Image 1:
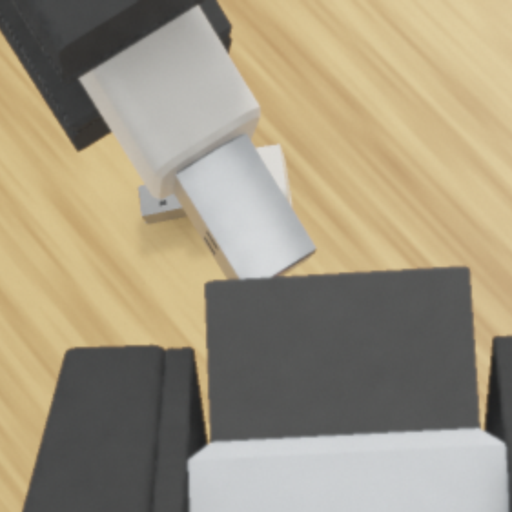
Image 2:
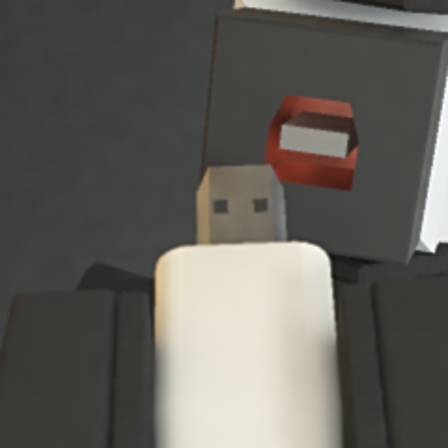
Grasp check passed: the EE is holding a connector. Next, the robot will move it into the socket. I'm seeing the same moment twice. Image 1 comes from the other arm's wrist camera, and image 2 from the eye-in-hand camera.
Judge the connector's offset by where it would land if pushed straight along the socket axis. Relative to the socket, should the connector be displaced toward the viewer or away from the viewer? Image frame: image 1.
Toward the viewer
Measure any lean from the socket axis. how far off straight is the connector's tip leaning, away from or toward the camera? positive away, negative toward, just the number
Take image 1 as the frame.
+18°
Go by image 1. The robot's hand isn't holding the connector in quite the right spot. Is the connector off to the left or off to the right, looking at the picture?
It's off to the left.
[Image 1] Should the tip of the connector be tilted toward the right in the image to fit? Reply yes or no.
no
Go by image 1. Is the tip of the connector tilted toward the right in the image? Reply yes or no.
yes
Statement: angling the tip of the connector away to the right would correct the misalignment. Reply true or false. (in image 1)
false
